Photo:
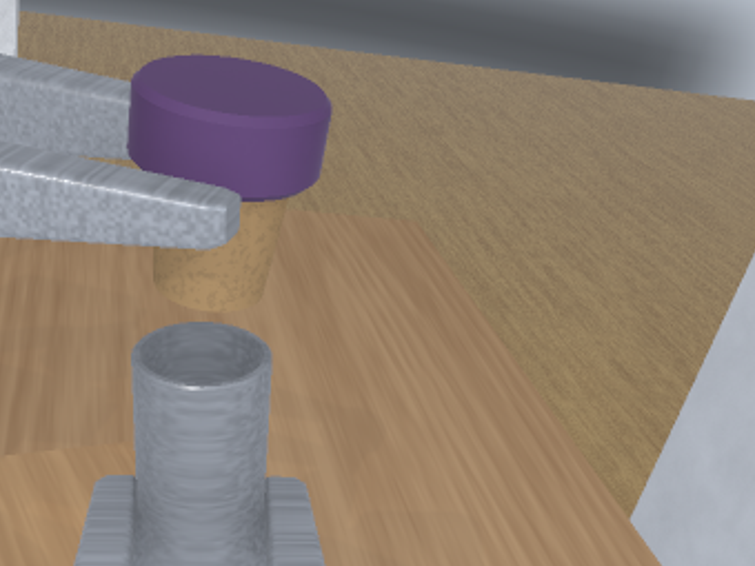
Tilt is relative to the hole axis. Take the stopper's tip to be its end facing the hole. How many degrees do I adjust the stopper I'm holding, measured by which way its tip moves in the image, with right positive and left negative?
6°

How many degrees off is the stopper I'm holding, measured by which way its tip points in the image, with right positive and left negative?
-6°

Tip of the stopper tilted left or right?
Left

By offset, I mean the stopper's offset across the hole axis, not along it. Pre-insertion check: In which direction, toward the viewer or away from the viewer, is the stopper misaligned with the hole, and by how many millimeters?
Toward the viewer, 1.5 mm

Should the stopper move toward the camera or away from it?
away

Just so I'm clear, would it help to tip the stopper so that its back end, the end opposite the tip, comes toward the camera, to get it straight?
No

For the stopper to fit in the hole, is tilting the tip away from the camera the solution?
No

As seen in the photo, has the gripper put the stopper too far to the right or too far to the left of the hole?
It has put it too far to the right.

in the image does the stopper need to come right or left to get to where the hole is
left
